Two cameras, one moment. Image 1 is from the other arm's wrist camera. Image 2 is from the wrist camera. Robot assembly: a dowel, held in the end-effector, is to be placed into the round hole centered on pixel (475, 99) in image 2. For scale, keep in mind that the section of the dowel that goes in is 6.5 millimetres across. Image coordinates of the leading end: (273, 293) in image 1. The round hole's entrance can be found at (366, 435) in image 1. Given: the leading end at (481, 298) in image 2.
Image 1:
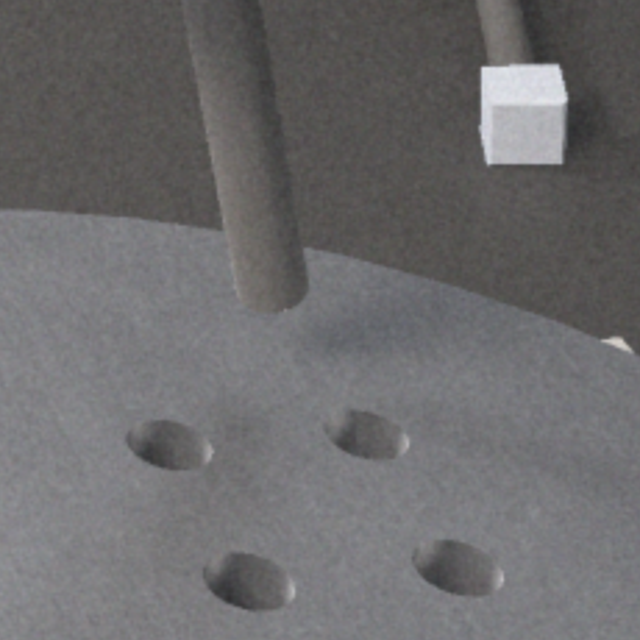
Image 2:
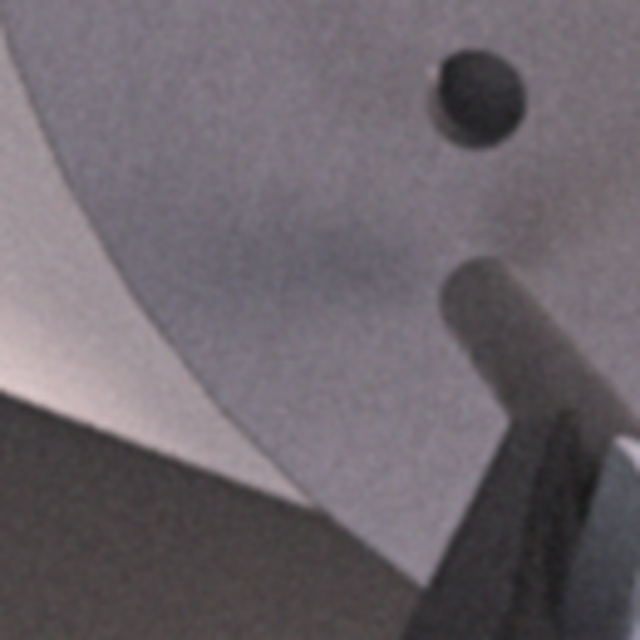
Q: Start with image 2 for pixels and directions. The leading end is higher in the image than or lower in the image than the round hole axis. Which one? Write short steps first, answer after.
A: Leading end at (481, 298), round hole at (475, 99)
Gap along the axis ≈ 7.4 mm
Pushed straight in, it lands at (496, 271)
Its miss has a component of 171.9 px down in the image
Scale that way ≈ 13.61 px/mm
Offset = 171.9 / 13.61 = 12.6 mm
Answer: Lower
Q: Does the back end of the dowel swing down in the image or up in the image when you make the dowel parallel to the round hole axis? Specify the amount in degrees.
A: 2 deg up
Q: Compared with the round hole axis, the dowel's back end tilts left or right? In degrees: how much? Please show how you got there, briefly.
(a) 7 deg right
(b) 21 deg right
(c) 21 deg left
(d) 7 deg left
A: Leading end at (481, 298)
30 mm back along its center line: (591, 442)
If it were straight, that would be at (403, 432)
The difference has a component of 181.4 px right
At about 16.74 px/mm, that's 181.4 / 16.74 = 10.8 mm
Its back end leans asin(10.8 / 30) = 21° that way, so its leading end points left
Answer: b
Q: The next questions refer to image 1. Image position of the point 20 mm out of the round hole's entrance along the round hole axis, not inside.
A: (409, 236)
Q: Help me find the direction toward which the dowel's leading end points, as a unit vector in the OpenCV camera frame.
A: [0.21, 0.84, 0.51]
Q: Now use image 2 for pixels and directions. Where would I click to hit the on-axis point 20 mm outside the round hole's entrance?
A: (427, 158)
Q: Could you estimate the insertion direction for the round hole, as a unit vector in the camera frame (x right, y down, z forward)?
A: [0.00, -0.23, 0.97]
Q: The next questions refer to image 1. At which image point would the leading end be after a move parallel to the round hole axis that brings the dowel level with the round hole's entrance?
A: (259, 363)
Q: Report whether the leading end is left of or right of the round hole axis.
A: Left
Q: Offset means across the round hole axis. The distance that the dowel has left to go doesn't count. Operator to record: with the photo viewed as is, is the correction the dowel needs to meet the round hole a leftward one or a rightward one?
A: Rightward
